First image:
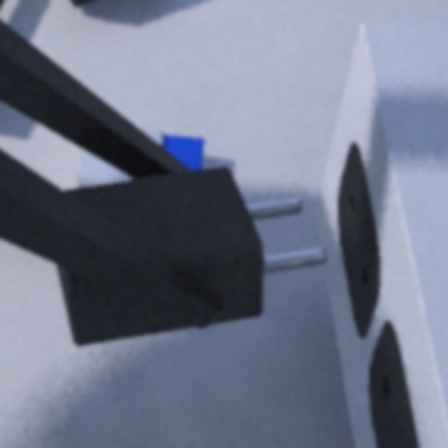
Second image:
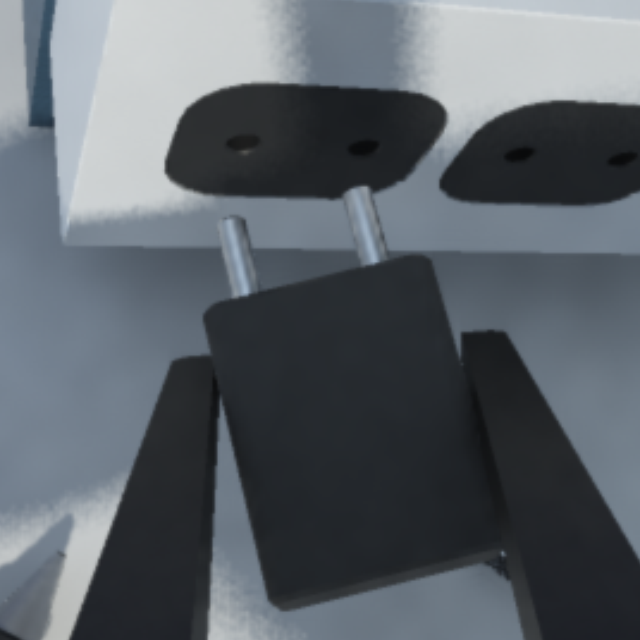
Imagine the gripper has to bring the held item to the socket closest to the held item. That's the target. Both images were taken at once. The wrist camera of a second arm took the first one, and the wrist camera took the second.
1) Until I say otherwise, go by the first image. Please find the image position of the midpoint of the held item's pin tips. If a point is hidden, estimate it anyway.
(311,229)
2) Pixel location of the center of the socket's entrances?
(357,239)
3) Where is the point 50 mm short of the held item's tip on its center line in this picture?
(89,263)
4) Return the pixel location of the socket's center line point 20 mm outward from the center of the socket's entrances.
(268,242)
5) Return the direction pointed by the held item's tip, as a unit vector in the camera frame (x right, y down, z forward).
[0.98, -0.14, 0.17]
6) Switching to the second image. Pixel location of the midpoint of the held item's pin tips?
(293,205)
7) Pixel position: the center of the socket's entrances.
(304,147)
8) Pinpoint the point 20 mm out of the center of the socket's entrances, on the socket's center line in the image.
(321,268)
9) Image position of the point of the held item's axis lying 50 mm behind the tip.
(378,536)
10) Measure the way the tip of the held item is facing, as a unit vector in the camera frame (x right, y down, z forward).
[-0.24, -0.94, 0.25]
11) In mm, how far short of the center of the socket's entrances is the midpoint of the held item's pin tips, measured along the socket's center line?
10 mm
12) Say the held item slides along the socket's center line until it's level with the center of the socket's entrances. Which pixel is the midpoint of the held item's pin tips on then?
(285,145)
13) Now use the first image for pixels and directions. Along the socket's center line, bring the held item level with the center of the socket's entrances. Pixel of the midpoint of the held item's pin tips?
(355,227)
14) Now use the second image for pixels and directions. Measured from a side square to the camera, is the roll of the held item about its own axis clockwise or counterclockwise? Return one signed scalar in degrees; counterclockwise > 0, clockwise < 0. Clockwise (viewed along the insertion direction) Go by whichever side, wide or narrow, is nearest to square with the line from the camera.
-3
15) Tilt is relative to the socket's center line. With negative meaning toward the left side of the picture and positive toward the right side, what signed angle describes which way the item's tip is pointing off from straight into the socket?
-7°
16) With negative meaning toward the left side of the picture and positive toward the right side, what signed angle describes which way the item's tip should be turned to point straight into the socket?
+7°
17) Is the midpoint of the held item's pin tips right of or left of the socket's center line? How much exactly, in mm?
left, 3 mm
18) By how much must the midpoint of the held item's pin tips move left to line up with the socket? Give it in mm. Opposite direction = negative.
-3
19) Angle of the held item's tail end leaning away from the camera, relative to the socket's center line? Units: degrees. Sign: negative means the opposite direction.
4
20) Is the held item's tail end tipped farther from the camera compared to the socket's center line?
yes
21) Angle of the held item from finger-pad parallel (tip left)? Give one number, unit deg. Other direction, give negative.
9
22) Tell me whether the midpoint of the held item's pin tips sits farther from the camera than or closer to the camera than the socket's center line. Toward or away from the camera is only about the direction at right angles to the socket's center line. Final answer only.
closer
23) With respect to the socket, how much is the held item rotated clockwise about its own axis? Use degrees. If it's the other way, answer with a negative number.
-20
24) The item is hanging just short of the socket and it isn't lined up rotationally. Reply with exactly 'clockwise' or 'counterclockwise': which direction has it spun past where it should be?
counterclockwise
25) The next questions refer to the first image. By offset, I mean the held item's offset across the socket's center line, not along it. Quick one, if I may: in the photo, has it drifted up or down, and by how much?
Up, 3 mm
